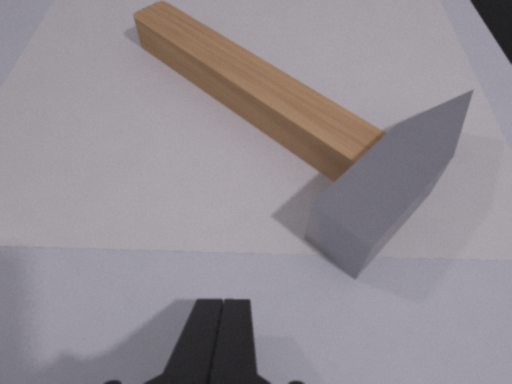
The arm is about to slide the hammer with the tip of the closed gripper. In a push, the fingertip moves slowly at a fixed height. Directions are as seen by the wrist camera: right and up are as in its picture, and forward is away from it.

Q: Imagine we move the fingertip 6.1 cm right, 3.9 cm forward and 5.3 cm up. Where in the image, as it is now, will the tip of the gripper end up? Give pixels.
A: (362, 179)

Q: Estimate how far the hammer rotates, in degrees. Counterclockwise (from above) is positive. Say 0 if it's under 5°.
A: 0

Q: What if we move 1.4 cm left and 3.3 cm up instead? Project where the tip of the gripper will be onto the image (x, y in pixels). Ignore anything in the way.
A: (185, 229)

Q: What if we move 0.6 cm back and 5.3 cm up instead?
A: (222, 174)

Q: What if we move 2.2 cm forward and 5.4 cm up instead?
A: (227, 175)

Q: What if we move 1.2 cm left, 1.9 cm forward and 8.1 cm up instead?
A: (197, 108)

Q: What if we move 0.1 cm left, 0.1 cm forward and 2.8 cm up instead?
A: (220, 244)
